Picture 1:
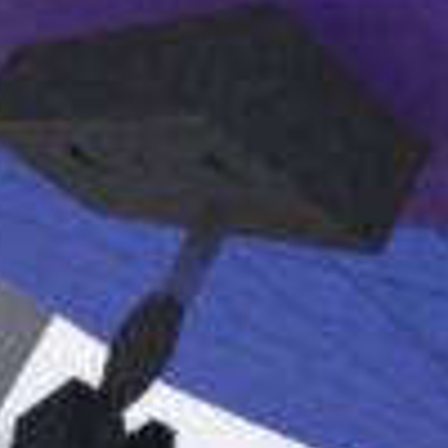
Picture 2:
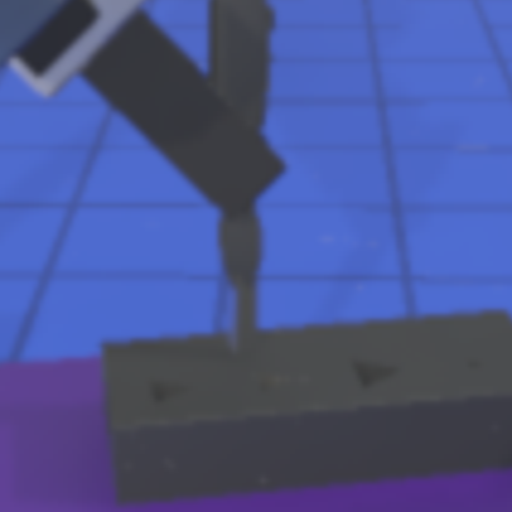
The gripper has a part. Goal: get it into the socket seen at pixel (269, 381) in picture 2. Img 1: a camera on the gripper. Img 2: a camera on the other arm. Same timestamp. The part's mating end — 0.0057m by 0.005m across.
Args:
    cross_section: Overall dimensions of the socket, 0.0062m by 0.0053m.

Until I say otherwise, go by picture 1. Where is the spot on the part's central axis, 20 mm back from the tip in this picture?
[151, 330]
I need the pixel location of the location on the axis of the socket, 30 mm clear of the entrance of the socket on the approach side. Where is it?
[41, 343]
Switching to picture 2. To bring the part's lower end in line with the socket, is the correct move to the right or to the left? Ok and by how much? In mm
5.5 mm right
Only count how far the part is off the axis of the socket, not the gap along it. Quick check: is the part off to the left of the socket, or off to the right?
It's off to the left.
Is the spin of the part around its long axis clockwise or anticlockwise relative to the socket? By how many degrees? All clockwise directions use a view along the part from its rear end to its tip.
Can't tell exactly from this view: probably between 15° clockwise and 22° anticlockwise. I'd look again from closer, or from another side.
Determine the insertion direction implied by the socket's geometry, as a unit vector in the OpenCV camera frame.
[0.03, 0.85, 0.52]
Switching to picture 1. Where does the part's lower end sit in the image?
[214, 210]
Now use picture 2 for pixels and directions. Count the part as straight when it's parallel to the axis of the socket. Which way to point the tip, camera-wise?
Away from the camera.
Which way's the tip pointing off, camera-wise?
Toward the camera.
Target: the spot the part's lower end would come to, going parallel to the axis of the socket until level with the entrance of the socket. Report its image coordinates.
[241, 353]
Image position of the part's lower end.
[241, 351]
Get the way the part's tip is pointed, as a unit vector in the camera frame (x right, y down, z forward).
[0.03, 0.87, 0.50]
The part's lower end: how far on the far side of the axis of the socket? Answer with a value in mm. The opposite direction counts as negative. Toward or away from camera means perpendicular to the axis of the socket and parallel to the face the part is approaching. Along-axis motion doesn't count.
10.9
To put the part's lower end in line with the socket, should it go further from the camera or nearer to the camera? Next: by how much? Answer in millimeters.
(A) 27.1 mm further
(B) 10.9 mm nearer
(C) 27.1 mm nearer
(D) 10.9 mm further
B
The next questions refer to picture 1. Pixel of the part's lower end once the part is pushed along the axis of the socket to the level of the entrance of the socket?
[215, 207]
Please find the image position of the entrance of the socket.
[146, 164]
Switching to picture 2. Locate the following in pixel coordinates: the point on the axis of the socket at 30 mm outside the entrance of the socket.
[271, 234]
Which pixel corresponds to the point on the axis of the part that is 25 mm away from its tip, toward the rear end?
[240, 231]
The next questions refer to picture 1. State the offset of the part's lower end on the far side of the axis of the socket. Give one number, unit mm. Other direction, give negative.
2.4
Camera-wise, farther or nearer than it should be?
Farther
